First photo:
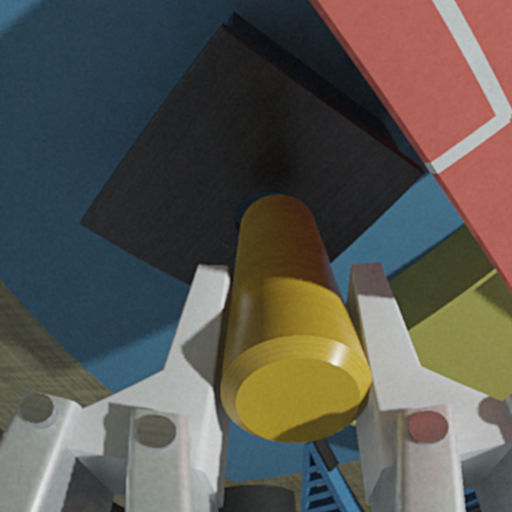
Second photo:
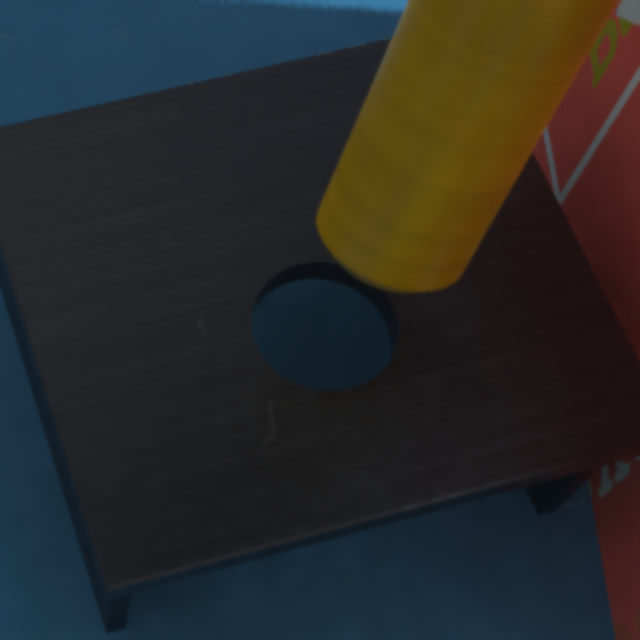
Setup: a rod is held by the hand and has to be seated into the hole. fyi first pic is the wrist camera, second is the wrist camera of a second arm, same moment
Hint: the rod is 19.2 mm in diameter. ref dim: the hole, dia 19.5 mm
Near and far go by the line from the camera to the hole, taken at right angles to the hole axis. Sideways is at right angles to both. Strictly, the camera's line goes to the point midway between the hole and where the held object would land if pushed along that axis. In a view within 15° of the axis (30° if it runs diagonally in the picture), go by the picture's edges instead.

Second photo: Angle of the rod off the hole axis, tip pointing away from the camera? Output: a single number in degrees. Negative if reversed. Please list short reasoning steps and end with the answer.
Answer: If it were straight, the rod would be seen about 37° from end-on
It's seen about 57° from end-on
Its back end leans 57 - 37 = 20° farther from the camera, so its tip points closer to the camera
Answer: -20
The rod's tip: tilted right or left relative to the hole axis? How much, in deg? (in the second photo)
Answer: 3 degrees left
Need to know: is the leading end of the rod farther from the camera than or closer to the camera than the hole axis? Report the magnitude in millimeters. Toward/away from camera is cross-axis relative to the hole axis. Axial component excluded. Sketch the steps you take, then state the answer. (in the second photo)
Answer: The second photo: tip at (384, 251), hole at (324, 324)
The first photo: tip at (277, 227), hole at (267, 219)
Let g be the gap along the axis, d the offset away from the second photo's camera, and s the offset to the right in the second photo
s ≈ 3.5 mm
In the second photo it looks 10.7 mm out along the axis: 0.55 g + 0.84 d - 0.02 s = 10.7
In the first photo it looks 2.3 mm out along the axis: 0.63 g - 0.77 d - 0.14 s = 2.3
Solving: g = 11.2 mm, d = 5.5 mm
Answer: 5.5 mm farther
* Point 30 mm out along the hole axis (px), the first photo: (273, 296)
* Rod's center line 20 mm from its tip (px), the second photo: (455, 109)
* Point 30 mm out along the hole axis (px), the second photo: (381, 179)
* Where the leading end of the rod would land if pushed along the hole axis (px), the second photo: (363, 300)
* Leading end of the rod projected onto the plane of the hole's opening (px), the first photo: (275, 202)
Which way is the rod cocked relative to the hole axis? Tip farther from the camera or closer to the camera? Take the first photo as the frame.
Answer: Farther
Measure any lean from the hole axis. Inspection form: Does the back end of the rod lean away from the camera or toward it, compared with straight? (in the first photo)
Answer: The back end leans 20° toward the camera.
